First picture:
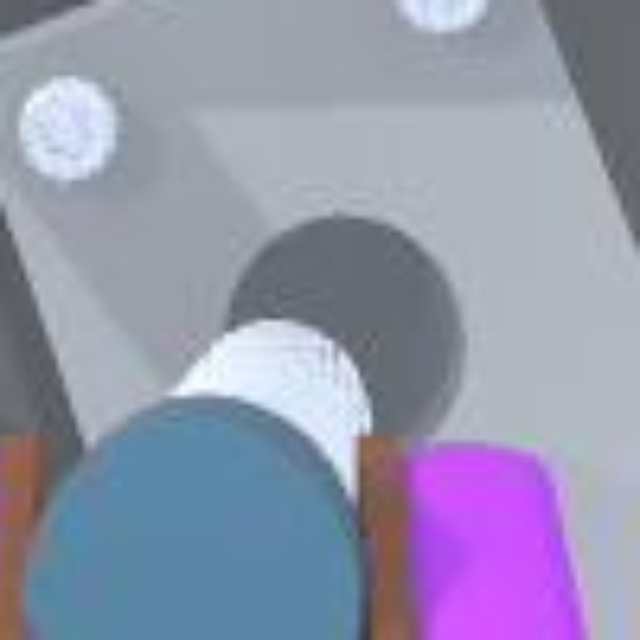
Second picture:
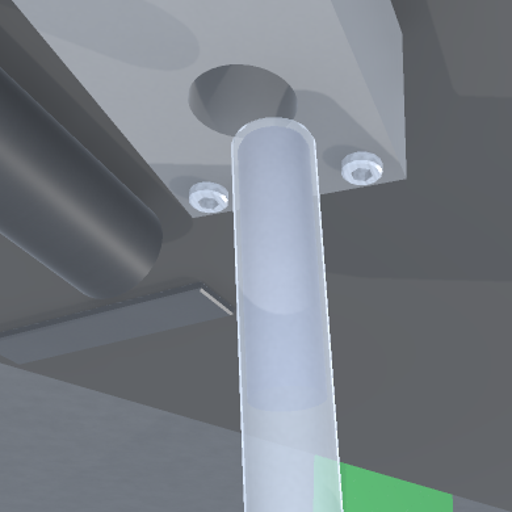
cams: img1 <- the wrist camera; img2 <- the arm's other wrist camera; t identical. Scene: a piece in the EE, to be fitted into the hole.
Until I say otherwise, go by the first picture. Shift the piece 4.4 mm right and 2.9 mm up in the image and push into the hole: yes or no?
No. Tilt the piece's back end 5° right and 4° down in the image, pivoting on its tip. Then make that move, and push it straight in.
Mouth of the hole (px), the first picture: (345, 343)
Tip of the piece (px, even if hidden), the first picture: (277, 418)
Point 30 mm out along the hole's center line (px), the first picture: (374, 435)
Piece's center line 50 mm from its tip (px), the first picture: (216, 547)
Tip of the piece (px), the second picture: (273, 140)
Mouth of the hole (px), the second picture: (243, 103)
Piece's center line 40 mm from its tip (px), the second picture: (289, 437)
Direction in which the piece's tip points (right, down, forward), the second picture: [-0.07, -0.93, 0.36]
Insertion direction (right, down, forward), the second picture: [0.00, -0.91, 0.42]
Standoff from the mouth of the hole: 8.3 mm
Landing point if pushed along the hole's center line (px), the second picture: (275, 89)
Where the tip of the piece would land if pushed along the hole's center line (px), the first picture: (273, 393)
